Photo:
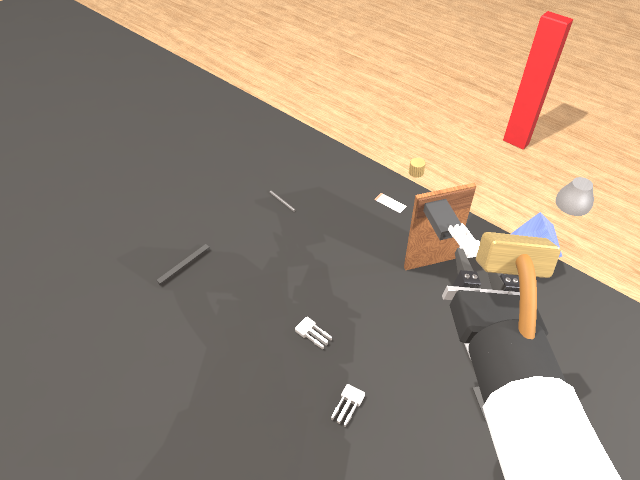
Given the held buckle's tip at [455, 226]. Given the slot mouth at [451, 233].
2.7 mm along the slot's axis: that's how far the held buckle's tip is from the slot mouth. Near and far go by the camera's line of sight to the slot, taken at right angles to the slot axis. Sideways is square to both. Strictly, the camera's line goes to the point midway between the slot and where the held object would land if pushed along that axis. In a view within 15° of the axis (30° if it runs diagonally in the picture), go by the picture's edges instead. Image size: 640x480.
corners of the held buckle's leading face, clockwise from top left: [449, 225], [462, 223], [460, 227], [447, 229]
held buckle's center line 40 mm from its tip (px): [474, 251]
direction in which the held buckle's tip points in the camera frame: [-0.35, -0.69, 0.63]
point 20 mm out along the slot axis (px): [459, 246]
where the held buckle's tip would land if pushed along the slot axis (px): [454, 224]
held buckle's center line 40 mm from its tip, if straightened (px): [471, 253]
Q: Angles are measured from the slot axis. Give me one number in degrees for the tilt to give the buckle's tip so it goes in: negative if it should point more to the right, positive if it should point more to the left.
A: -5°
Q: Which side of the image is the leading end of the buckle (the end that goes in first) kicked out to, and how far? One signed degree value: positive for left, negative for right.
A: 5°
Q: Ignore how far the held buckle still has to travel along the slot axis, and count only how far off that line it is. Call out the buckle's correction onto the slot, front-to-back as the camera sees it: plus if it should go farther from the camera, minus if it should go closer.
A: +13 mm
